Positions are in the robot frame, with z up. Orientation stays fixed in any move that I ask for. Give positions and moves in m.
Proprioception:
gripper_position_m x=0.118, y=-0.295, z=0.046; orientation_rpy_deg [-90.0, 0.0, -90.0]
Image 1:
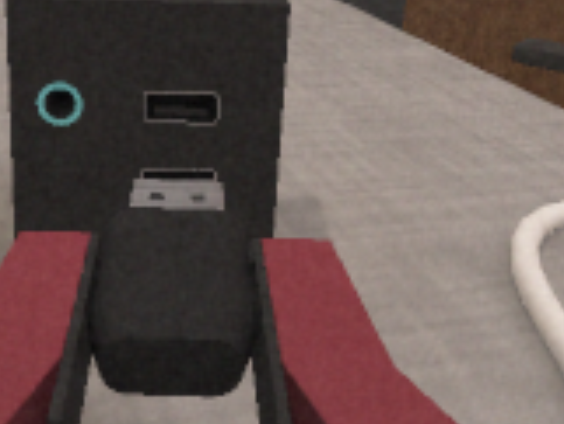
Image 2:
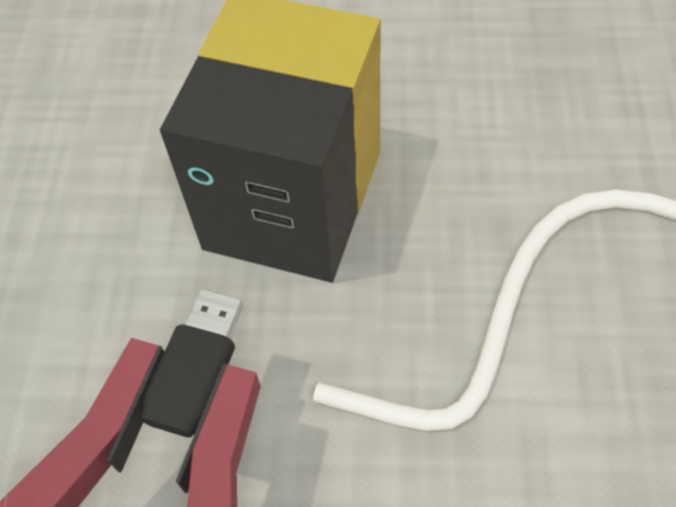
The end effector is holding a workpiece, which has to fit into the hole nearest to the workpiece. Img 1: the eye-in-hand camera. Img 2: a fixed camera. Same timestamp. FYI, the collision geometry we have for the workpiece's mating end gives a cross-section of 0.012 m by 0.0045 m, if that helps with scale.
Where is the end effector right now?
x=0.118, y=-0.295, z=0.046

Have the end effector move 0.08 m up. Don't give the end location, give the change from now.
x=0.000, y=0.000, z=0.080
